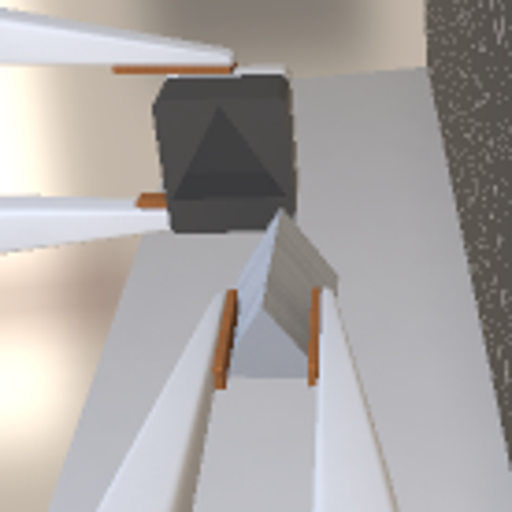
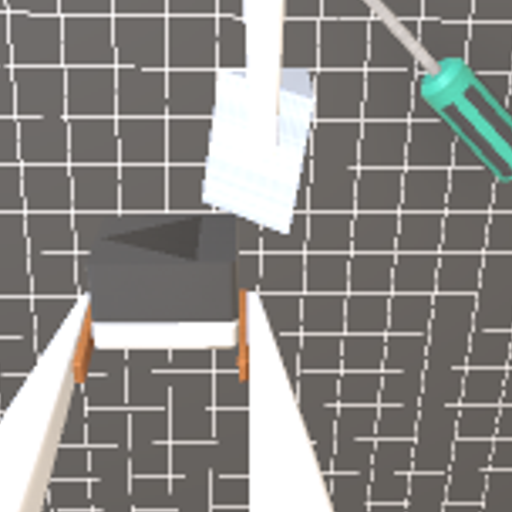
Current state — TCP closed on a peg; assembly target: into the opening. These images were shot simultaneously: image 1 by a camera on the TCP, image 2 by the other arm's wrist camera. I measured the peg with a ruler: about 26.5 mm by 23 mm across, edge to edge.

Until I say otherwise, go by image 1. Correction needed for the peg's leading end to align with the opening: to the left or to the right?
Left

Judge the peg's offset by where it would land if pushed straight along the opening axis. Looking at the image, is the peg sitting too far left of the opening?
No

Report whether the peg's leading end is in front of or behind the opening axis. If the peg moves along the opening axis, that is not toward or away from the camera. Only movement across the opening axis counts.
Behind

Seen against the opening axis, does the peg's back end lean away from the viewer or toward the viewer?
Away

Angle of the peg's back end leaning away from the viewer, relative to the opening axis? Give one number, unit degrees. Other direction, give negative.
10

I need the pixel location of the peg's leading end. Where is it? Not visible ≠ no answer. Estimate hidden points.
(286, 253)

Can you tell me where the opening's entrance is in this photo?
(226, 168)

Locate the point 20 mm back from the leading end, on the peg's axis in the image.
(276, 307)

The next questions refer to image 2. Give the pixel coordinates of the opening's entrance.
(166, 237)

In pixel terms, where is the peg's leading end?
(258, 208)

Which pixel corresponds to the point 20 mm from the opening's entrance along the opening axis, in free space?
(162, 162)

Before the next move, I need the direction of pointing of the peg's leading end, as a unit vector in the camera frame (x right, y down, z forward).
[-0.15, 0.87, 0.47]

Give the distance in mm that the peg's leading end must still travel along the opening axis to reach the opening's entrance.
2 mm

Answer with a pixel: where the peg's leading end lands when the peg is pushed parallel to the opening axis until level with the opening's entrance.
(258, 216)

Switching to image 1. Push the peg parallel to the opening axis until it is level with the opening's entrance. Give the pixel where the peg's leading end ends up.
(286, 249)

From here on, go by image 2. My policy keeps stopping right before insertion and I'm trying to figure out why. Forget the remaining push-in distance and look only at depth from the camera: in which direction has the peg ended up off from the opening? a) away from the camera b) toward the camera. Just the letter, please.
a
